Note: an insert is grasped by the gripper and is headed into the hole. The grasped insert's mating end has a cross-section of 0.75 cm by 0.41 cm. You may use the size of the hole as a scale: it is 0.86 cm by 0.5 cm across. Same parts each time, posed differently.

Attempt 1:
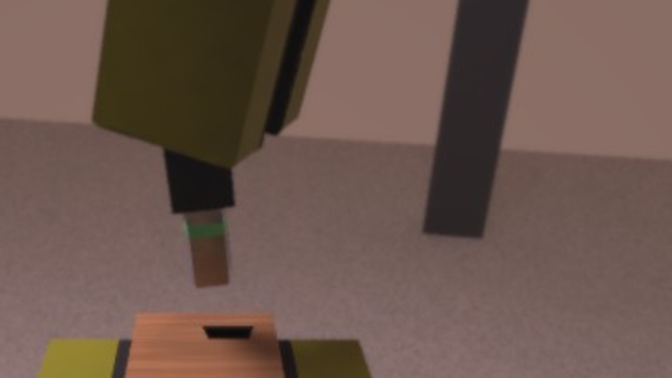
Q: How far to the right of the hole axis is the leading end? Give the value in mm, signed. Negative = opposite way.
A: -3

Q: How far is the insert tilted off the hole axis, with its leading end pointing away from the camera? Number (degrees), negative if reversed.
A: 7

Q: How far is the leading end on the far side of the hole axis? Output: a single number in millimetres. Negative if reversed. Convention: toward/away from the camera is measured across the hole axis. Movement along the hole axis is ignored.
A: 2
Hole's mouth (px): (228, 332)
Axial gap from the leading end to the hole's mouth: 9 mm

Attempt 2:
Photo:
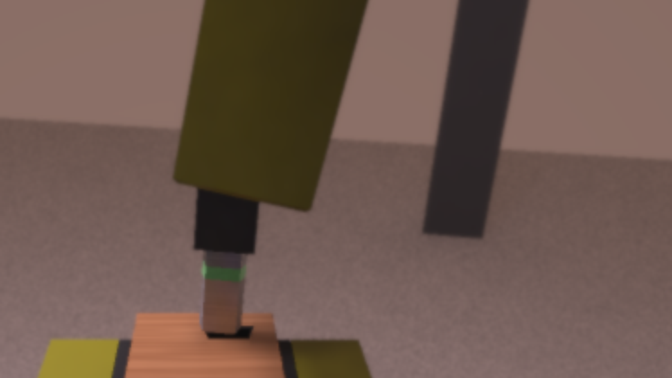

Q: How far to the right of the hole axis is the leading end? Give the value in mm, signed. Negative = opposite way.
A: -2

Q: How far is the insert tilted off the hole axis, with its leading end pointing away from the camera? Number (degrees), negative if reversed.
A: -7

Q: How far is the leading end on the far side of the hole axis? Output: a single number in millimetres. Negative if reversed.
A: 0
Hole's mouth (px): (228, 332)
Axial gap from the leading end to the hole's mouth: 1 mm

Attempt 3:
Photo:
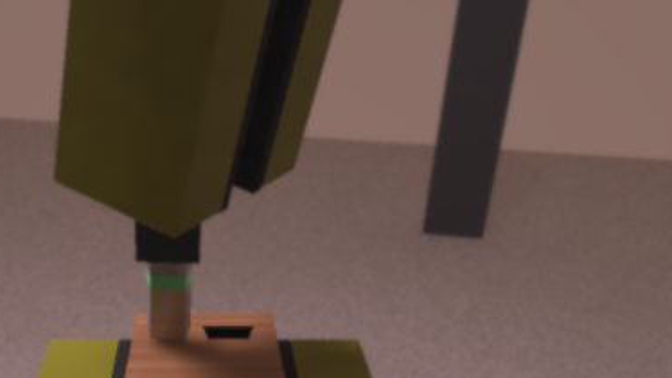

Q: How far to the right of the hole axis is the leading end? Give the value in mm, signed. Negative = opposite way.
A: -10

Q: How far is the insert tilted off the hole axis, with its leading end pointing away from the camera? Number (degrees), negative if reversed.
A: 3

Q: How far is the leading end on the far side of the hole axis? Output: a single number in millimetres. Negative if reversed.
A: -3
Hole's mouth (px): (228, 332)
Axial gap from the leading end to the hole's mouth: 1 mm

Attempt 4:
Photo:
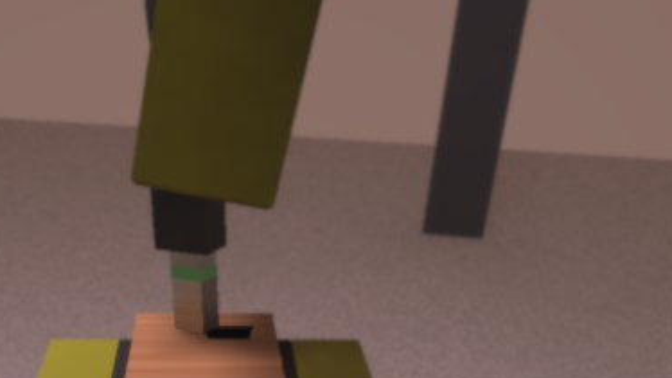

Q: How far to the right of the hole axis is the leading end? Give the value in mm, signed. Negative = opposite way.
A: -6

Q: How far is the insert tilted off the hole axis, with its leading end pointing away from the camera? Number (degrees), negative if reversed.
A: -3

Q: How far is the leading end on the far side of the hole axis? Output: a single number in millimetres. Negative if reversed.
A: 0
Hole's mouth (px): (228, 332)
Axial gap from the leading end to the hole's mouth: 1 mm

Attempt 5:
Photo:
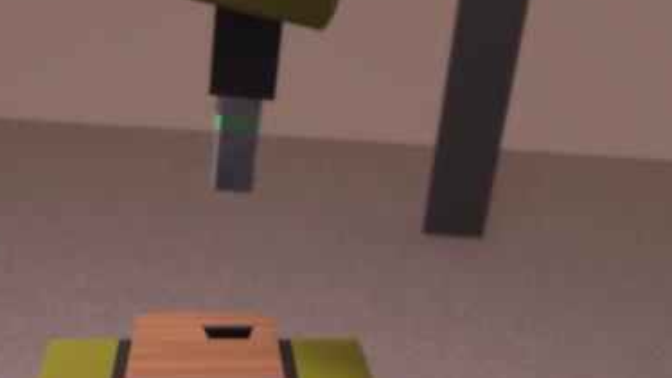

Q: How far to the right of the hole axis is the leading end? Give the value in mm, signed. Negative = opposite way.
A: 0

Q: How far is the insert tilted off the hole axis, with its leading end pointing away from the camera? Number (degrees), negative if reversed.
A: -7

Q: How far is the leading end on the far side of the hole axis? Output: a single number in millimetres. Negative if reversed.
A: 4
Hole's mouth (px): (228, 332)
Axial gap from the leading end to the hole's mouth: 24 mm

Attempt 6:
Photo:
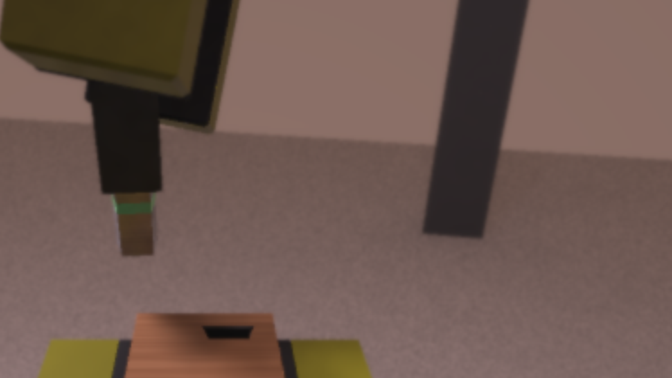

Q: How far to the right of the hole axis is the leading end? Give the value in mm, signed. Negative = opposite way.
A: -16

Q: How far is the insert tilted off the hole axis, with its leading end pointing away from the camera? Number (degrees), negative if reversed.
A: 20

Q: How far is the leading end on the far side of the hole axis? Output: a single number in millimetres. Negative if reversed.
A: 12
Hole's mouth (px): (228, 332)
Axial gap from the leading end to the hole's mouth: 11 mm

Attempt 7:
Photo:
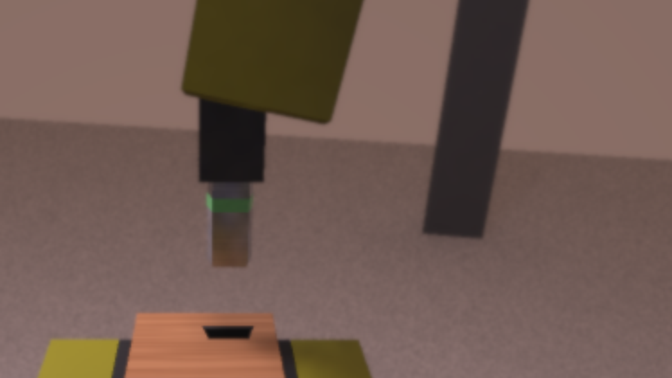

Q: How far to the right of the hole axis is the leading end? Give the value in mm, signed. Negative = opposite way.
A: 0

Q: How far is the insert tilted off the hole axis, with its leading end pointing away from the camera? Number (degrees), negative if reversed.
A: 0

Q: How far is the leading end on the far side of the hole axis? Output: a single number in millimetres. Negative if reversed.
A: 0
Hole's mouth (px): (228, 332)
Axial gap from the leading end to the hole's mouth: 13 mm

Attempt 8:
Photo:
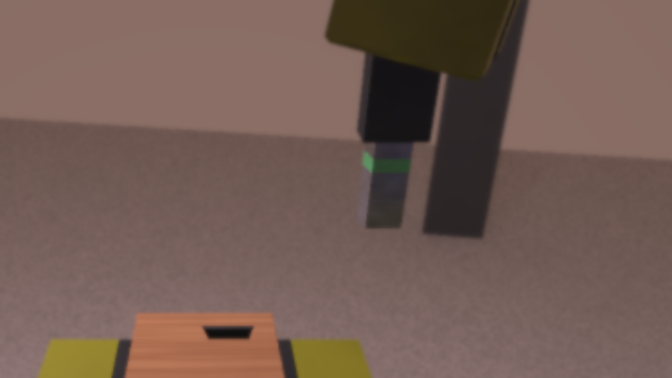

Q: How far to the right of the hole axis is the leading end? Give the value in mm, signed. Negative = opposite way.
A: 25

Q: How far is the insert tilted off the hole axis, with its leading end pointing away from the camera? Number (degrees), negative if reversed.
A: 5

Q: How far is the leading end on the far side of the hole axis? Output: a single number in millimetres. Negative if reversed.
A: 5
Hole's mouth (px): (228, 332)
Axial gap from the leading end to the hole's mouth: 19 mm
